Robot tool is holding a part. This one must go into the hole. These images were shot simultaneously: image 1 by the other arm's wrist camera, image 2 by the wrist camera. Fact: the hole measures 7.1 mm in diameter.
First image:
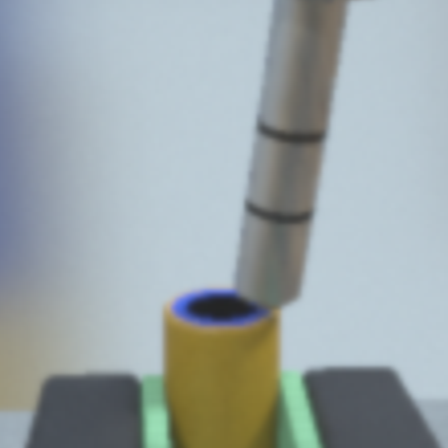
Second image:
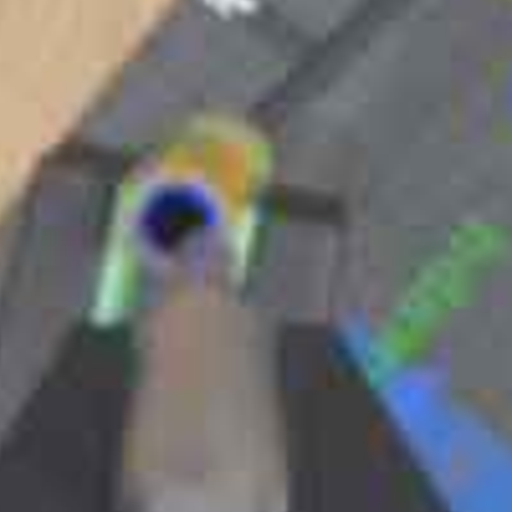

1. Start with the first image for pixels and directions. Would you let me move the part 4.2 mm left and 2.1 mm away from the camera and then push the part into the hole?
Not yet. Tilt the part's back end 7.2° left and 3.9° away from the camera, pivoting on its tip. Then make that move, and guide it straight in.
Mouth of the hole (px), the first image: (221, 307)
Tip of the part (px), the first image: (265, 298)
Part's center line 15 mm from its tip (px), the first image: (289, 147)
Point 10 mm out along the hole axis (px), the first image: (221, 207)
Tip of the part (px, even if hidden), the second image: (207, 254)
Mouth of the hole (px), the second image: (177, 221)
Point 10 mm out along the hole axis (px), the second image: (165, 238)
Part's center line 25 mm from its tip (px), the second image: (205, 336)
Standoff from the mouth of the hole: 1.8 mm
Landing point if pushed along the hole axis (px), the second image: (209, 251)
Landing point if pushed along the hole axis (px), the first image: (265, 315)
